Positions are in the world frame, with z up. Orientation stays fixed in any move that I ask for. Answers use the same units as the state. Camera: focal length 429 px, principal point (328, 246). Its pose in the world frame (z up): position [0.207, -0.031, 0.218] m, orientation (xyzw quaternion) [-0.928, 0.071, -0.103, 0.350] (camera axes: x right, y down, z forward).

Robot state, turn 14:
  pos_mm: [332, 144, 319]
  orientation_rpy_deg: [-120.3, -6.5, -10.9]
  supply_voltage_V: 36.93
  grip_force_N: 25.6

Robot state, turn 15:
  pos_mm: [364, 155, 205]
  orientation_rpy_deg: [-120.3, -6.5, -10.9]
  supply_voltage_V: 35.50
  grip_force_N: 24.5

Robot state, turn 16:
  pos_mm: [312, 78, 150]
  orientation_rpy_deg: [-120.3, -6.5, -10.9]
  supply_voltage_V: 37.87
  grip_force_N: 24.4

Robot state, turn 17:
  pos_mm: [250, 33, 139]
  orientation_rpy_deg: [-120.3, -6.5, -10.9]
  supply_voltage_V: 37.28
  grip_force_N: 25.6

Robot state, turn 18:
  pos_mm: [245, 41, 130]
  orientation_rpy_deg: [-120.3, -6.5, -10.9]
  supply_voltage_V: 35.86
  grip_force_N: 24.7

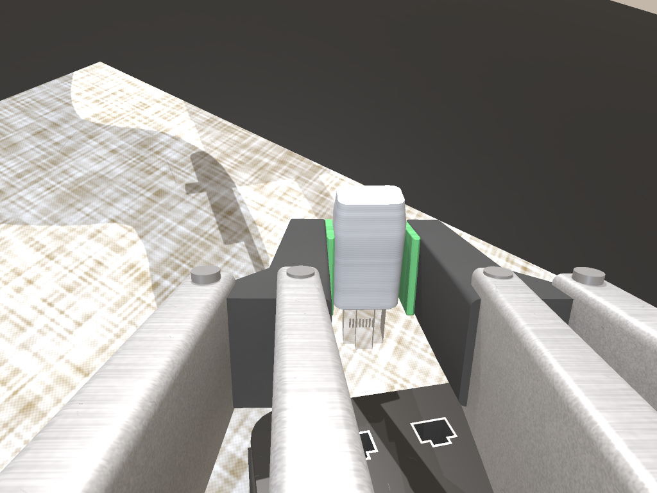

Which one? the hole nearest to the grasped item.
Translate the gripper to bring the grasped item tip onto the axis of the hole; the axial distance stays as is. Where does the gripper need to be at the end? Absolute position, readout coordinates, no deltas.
[245, 39, 131]
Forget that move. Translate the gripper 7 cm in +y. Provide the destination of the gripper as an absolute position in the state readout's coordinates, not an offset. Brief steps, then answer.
Now at [245, 41, 130]
Move by [0, 70, 0]
x: 245 + 0 = 245
y: 41 + 70 = 111
z: 130 + 0 = 130
So: [245, 111, 130]
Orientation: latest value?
[-120.3, -6.5, -10.9]
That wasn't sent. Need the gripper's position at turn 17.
[250, 33, 139]
